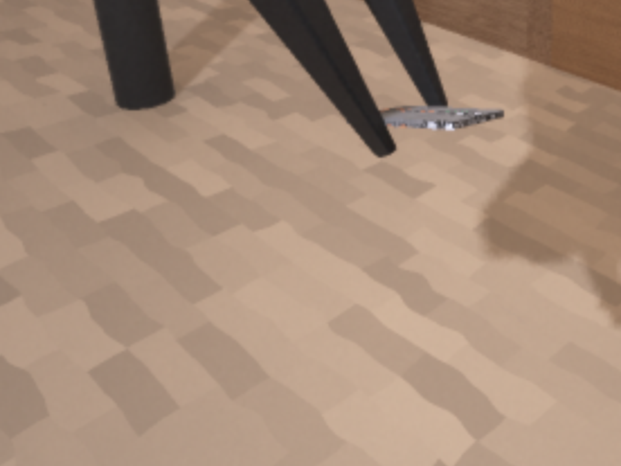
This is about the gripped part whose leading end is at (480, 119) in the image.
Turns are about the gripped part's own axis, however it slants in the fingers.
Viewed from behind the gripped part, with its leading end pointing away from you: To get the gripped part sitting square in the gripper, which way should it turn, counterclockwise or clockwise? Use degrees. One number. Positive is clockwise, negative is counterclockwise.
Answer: +18
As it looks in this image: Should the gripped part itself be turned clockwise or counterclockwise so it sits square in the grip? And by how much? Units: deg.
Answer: 18° counterclockwise
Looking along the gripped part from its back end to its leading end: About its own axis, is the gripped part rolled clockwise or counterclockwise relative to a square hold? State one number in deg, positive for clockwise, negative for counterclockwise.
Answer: -18
